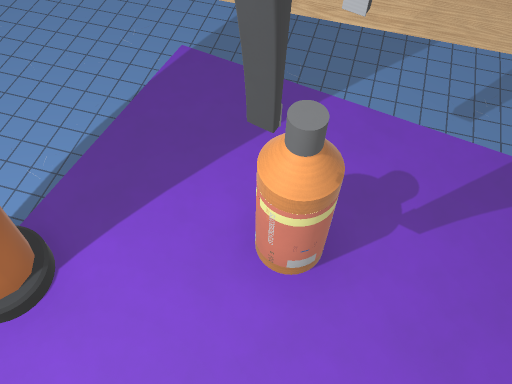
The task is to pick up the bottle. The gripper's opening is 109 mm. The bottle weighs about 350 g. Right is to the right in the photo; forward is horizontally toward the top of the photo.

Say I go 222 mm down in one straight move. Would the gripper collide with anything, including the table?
Yes
